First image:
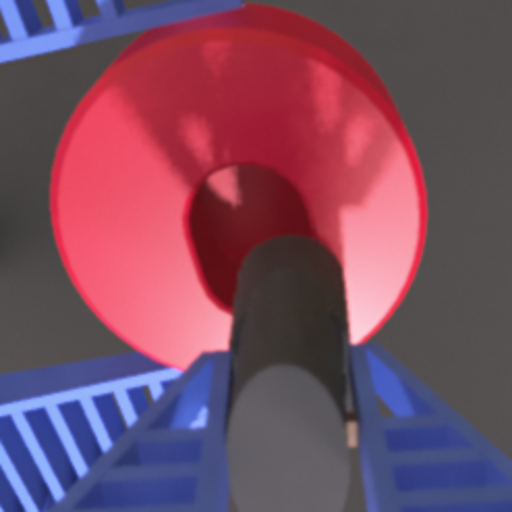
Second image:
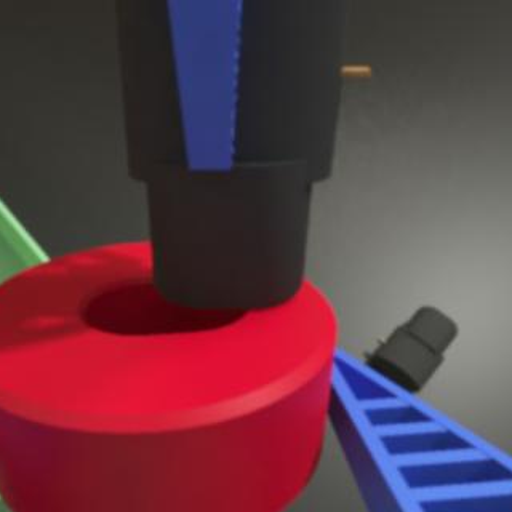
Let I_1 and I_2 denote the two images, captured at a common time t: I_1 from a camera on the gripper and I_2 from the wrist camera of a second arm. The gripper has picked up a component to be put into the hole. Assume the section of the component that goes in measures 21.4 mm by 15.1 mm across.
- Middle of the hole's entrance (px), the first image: (254, 247)
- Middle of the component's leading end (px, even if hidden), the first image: (293, 301)
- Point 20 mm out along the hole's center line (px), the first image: (248, 319)
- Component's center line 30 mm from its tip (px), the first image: (289, 432)
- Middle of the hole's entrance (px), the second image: (165, 302)
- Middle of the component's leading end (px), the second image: (227, 284)
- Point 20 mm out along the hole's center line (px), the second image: (156, 151)
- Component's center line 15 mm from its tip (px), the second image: (228, 178)
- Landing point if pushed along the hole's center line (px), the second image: (227, 287)
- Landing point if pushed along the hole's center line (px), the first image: (293, 299)

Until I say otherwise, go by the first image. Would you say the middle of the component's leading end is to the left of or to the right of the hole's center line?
Right

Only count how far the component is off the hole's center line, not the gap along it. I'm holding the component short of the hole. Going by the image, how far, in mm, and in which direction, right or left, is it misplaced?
6 mm, right

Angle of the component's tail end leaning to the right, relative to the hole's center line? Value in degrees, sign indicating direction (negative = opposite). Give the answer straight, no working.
-1

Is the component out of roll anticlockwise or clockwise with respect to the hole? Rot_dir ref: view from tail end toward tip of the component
Clockwise

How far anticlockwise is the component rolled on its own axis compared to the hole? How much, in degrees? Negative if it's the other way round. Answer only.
-10

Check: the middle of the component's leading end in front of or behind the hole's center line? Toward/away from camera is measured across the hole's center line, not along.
Behind

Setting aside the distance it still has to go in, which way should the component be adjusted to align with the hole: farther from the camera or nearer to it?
Nearer

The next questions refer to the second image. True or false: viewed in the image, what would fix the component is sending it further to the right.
False
